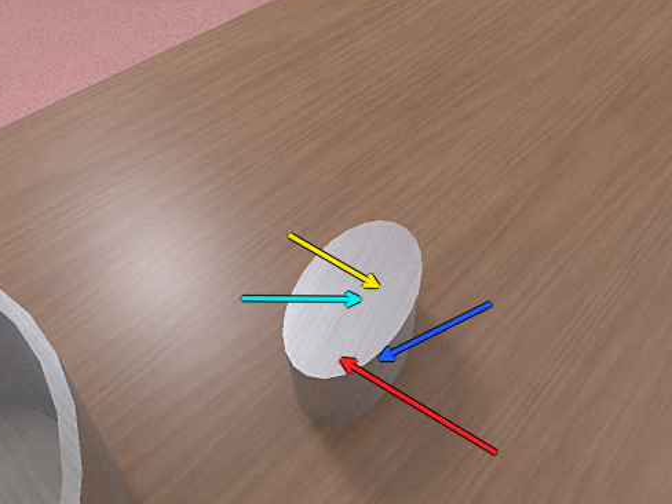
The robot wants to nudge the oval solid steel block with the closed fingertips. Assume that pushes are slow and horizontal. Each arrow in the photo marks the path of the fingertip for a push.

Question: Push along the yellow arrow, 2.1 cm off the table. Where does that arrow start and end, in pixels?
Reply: From [290, 235] to [376, 285]

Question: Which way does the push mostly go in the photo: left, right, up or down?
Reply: right

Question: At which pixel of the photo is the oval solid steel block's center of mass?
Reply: [356, 319]

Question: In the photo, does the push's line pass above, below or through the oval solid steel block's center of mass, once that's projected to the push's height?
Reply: Above it

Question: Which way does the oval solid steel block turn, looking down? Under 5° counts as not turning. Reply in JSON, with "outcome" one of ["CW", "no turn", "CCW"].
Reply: {"outcome": "CW"}
